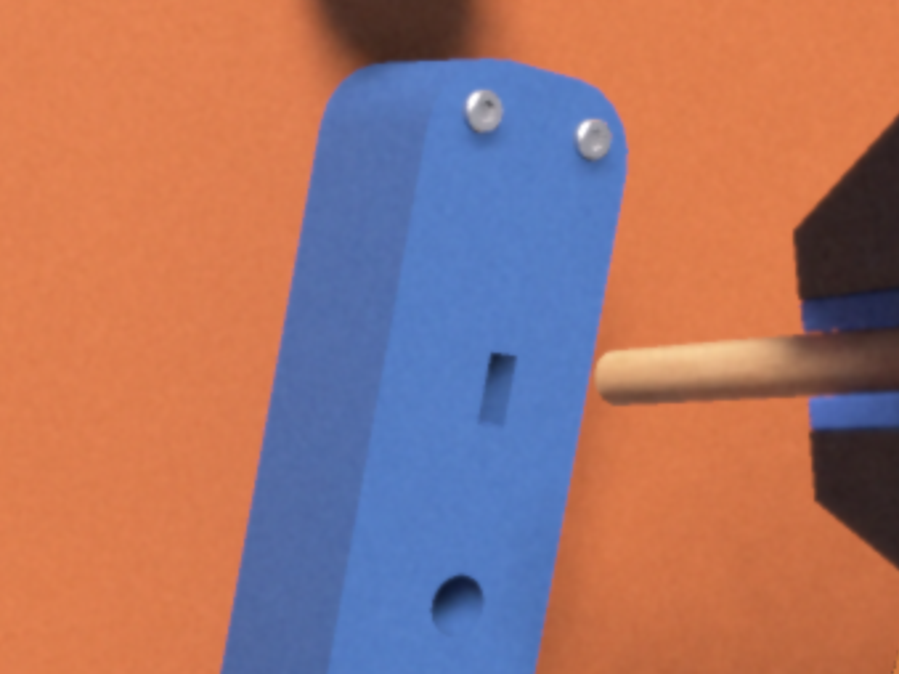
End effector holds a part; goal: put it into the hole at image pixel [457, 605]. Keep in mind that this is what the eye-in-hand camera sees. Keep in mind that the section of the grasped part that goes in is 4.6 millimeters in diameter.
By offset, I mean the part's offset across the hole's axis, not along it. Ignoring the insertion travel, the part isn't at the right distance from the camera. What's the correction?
Move it farther from the camera.

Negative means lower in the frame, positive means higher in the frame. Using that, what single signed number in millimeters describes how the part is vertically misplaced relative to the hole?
+24 mm

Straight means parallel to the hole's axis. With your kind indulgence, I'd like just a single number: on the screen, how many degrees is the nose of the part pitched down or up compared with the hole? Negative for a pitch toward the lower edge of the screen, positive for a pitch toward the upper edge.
-10°

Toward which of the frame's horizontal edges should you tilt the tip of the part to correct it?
Toward the top edge

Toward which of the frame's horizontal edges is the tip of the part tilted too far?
Toward the bottom edge
